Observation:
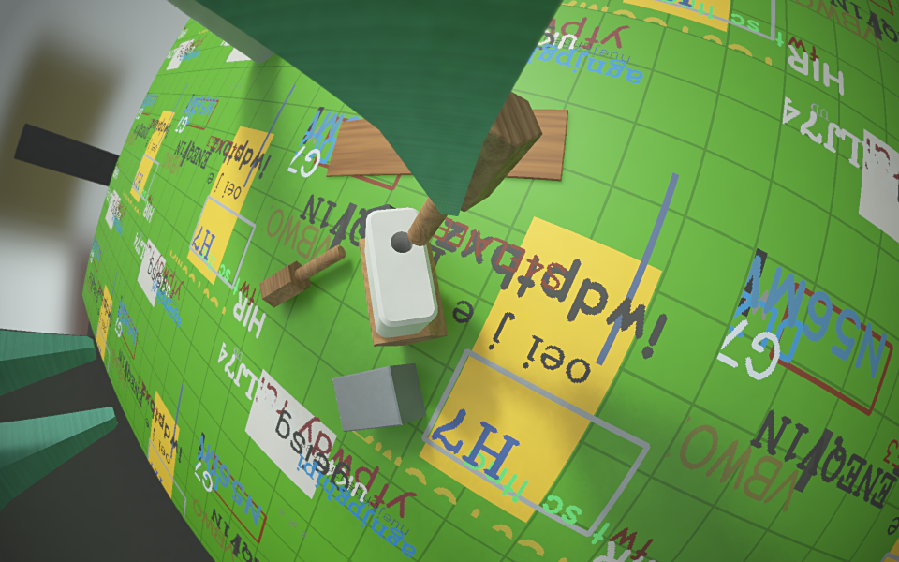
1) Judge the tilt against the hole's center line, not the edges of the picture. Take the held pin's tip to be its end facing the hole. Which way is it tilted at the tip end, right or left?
left

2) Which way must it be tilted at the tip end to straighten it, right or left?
right

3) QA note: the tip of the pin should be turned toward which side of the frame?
Right

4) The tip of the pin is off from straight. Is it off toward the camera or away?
toward

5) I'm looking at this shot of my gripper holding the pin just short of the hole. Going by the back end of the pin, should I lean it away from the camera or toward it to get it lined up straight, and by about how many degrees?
Toward the camera, 8°

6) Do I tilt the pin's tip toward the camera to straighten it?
No.

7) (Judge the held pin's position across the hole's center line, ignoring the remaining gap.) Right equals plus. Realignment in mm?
-5 mm

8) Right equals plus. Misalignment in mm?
5 mm

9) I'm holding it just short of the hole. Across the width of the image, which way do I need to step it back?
To the left.
